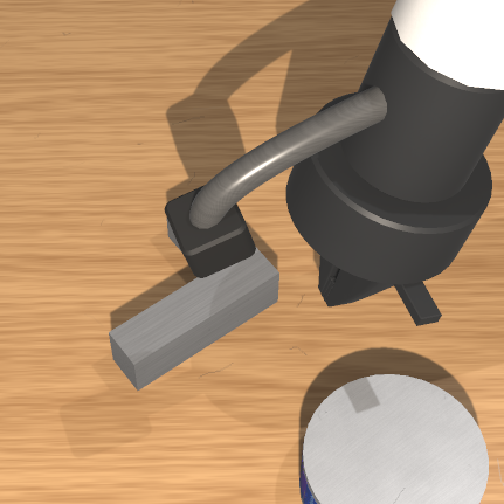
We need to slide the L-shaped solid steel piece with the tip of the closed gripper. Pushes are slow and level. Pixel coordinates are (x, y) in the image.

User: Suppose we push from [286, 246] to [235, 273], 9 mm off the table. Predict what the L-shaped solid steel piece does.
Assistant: It slides along with almost no turn.
